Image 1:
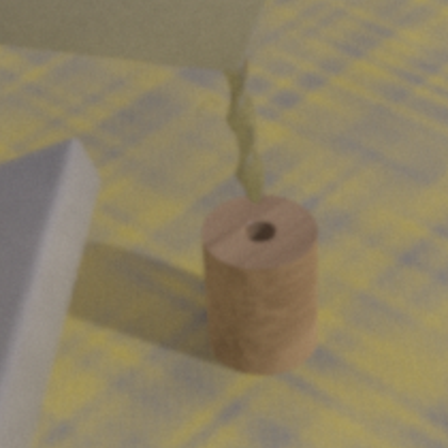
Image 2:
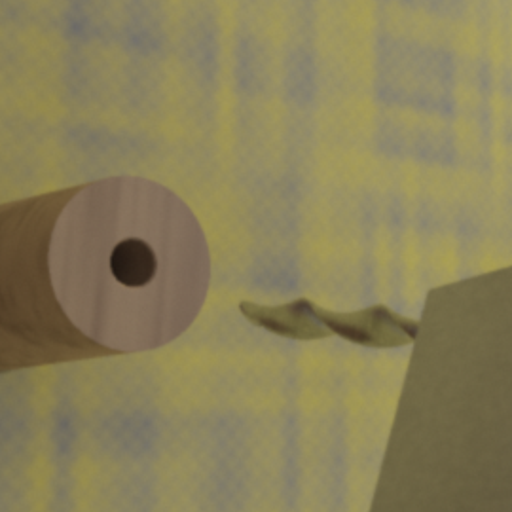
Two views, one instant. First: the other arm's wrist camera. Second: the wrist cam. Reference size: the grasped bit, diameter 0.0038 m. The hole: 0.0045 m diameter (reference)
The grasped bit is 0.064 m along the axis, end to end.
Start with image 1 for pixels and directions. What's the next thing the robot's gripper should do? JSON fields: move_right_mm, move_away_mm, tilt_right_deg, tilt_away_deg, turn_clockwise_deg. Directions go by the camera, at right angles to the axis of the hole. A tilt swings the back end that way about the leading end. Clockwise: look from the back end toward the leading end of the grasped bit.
{"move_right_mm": 0.7, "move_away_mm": 7.1, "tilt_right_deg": 5, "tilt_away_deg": 8, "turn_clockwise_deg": 0}
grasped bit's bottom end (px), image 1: (252, 194)
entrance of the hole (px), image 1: (259, 230)
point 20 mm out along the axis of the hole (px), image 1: (255, 112)
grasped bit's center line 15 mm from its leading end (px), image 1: (239, 109)
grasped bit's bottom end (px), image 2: (254, 313)
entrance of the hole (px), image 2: (133, 263)
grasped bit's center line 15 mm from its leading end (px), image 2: (370, 324)
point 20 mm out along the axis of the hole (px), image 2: (273, 235)
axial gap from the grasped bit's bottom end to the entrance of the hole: 12.1 mm
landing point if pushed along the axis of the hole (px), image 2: (172, 326)
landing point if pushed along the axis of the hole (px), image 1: (255, 263)
